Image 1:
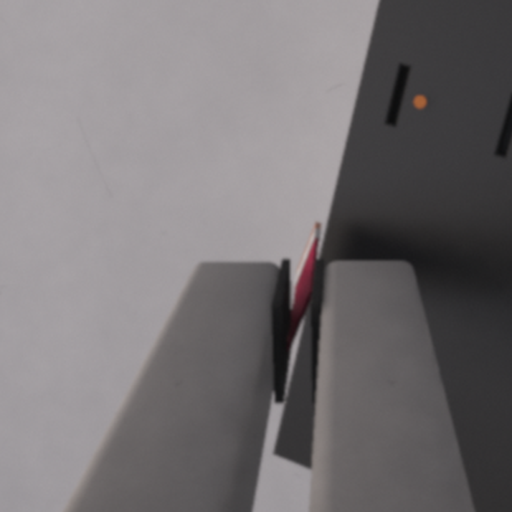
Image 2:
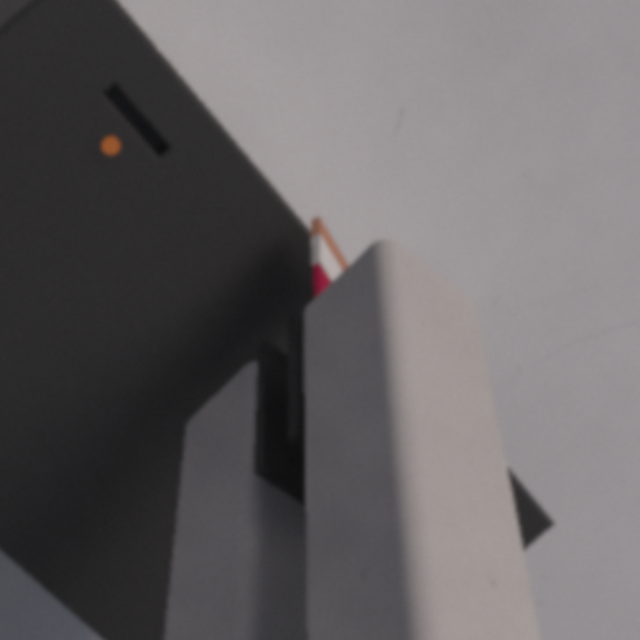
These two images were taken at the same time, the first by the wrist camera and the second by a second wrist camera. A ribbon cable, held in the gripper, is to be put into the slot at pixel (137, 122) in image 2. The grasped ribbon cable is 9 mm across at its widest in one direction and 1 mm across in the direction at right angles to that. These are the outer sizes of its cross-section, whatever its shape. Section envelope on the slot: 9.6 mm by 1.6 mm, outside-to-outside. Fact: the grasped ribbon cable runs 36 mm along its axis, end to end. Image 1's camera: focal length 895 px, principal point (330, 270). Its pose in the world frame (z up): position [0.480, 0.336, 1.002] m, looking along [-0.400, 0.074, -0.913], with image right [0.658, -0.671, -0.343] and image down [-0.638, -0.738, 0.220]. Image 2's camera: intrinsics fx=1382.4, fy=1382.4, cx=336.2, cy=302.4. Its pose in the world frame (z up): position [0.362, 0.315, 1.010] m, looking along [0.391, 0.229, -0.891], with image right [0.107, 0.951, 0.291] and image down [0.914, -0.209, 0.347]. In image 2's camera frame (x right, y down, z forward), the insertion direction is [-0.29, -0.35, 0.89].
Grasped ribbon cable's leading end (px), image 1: (309, 246)
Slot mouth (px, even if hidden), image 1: (325, 387)
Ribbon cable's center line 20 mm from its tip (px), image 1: (304, 283)
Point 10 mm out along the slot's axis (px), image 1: (304, 407)
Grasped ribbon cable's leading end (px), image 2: (333, 247)
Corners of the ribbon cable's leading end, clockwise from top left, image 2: (311, 219), (319, 215), (354, 274), (346, 277)
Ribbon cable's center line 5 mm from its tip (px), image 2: (334, 270)
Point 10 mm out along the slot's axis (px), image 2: (152, 144)
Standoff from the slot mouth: 3.7 mm
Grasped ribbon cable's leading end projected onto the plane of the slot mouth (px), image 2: (324, 237)
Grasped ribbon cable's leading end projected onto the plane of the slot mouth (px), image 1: (317, 242)
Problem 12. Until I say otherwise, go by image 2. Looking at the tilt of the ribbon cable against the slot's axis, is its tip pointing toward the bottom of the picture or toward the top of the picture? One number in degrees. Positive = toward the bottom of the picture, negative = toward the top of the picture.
-12
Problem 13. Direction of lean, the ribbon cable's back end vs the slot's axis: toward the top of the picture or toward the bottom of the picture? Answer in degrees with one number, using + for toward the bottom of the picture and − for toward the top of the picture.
12
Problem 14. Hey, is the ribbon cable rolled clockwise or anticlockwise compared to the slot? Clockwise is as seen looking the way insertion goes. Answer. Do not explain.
Clockwise
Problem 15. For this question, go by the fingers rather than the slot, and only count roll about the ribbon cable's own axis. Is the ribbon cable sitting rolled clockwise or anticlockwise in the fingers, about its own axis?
Clockwise
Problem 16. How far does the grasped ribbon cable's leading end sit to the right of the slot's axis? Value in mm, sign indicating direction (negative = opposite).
21.6
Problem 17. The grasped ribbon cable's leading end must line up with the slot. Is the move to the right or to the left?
Left
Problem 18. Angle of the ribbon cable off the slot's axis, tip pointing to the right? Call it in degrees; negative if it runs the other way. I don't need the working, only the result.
15
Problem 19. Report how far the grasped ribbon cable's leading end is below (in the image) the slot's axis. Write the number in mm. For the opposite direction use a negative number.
15.6
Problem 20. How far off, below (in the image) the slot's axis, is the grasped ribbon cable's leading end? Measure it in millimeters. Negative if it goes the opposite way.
15.6
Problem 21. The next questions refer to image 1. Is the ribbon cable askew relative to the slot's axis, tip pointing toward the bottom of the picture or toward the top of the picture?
Up
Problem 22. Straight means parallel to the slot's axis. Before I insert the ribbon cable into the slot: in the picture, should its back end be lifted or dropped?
Lifted
